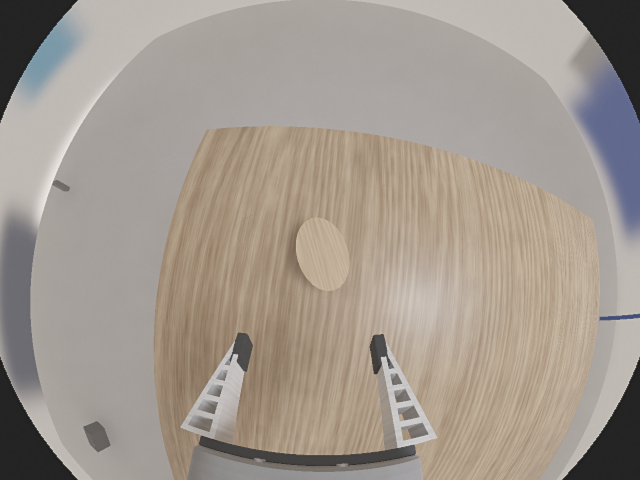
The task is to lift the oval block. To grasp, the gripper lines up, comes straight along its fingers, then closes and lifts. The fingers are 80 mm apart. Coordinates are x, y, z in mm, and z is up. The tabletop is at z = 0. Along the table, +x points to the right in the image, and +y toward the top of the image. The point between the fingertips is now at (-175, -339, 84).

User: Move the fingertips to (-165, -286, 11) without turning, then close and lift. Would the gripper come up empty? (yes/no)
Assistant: no

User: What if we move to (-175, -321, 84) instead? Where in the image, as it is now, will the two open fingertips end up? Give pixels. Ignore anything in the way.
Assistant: (250, 313) and (371, 313)

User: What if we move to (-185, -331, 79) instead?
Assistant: (240, 325) and (355, 328)

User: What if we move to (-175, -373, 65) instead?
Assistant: (260, 374) and (364, 376)

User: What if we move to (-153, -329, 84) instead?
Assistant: (282, 327) and (402, 324)
